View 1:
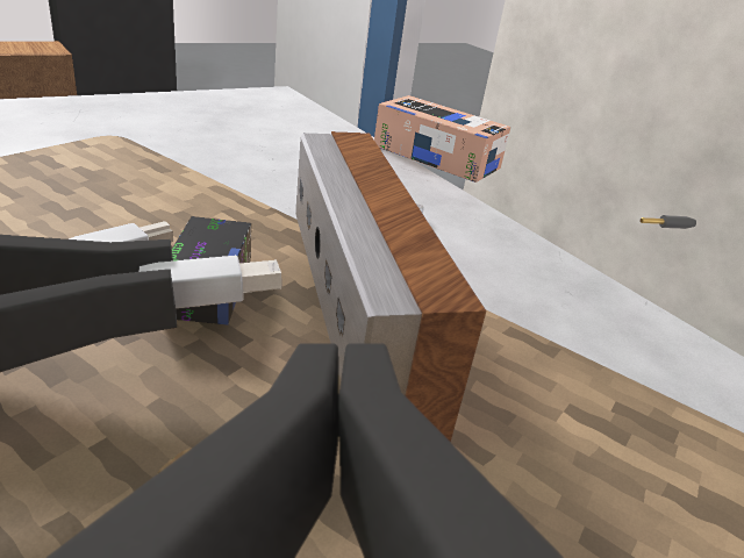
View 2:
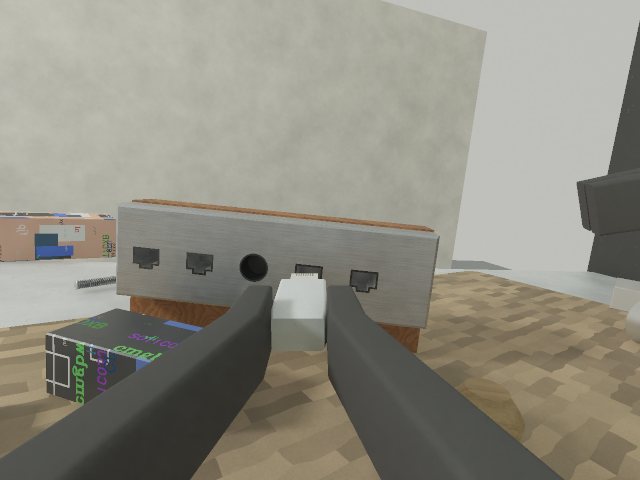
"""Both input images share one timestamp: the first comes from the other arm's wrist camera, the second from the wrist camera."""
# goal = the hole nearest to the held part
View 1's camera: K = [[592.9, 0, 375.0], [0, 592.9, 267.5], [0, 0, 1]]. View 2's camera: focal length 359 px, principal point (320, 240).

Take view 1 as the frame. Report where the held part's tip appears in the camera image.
(279, 273)
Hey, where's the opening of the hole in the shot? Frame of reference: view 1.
(328, 276)
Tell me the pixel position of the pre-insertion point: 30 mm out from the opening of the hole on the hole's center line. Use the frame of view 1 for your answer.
(252, 277)
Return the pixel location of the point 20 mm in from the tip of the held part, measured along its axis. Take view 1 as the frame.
(227, 279)
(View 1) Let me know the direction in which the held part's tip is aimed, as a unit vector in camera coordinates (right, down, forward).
[0.95, -0.10, 0.28]
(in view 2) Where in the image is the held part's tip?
(304, 280)
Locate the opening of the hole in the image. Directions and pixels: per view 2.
(308, 273)
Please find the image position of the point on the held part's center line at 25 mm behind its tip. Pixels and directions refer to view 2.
(302, 301)
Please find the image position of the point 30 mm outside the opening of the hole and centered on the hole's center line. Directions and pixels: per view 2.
(302, 290)
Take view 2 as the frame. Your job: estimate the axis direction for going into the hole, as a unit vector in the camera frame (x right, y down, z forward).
[0.05, -0.14, 0.99]
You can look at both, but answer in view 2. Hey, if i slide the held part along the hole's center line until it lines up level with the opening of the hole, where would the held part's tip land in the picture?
(308, 270)
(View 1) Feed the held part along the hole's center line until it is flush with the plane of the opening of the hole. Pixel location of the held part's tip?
(328, 272)
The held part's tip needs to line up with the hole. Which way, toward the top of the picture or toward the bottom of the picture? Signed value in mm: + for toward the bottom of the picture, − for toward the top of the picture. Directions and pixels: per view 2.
+1.6
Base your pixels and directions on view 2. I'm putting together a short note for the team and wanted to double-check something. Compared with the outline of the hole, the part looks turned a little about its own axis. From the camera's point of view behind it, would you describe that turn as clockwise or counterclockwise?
Counterclockwise
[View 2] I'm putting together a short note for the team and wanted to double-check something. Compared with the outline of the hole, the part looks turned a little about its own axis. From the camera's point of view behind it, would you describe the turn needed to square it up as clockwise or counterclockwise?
Clockwise
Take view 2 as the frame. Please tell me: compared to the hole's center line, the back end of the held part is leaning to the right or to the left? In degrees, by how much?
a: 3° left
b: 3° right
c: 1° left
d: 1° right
b
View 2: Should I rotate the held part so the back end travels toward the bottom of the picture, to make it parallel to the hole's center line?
No
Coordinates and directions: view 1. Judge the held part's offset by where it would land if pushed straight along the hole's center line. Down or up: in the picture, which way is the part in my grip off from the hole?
up
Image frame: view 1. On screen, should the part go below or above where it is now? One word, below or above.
below
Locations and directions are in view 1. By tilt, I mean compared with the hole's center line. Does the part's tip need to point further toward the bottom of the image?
Yes
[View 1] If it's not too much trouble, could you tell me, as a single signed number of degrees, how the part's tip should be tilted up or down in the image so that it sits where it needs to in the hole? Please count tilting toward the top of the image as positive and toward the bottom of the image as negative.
-5°
